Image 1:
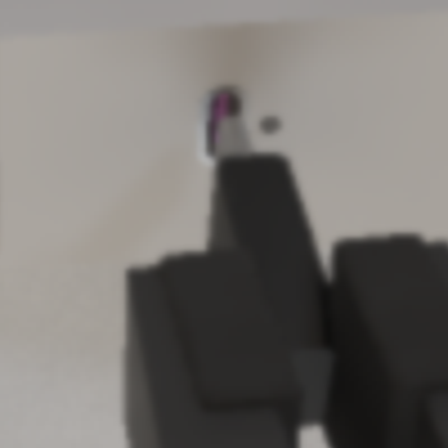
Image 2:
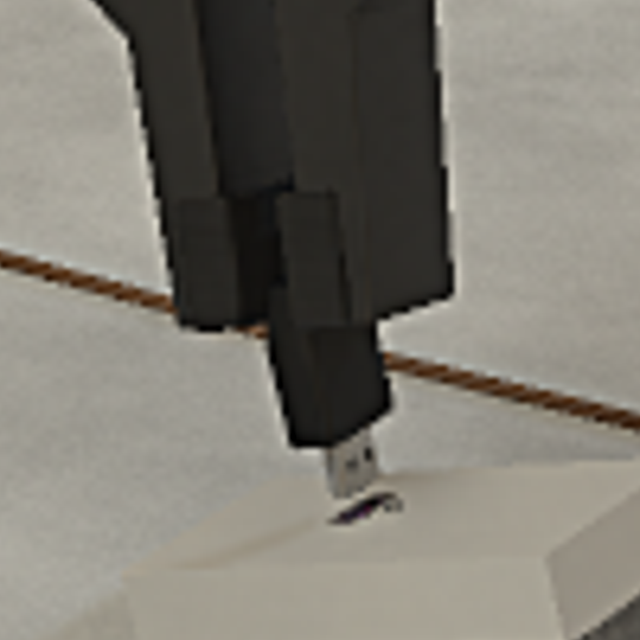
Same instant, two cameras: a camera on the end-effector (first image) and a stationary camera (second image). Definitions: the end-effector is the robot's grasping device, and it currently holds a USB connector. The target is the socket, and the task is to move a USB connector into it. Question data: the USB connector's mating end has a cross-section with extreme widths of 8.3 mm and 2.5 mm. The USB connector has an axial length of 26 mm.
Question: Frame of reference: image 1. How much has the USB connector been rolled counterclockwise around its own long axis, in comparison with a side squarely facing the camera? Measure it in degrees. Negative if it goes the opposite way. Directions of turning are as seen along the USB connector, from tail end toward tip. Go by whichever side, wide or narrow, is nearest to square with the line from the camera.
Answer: -15
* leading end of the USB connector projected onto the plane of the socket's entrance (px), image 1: [223, 126]
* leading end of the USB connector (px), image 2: [357, 488]
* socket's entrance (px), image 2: [362, 508]
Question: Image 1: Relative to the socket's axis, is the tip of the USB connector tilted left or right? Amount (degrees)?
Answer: 0°
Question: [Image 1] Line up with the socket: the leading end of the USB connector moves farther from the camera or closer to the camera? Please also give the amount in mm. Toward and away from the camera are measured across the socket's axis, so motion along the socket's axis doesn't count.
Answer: 0.0 mm
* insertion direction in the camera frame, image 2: [0.24, 0.94, 0.25]
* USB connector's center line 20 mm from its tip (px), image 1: [281, 330]
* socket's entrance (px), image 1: [223, 126]
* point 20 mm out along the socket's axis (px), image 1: [274, 305]
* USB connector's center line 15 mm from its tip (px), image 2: [327, 361]
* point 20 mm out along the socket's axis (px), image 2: [322, 339]
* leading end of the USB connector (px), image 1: [228, 145]
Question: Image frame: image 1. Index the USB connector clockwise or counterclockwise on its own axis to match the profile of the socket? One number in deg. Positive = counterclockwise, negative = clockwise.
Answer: 0
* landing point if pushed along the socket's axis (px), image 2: [362, 508]
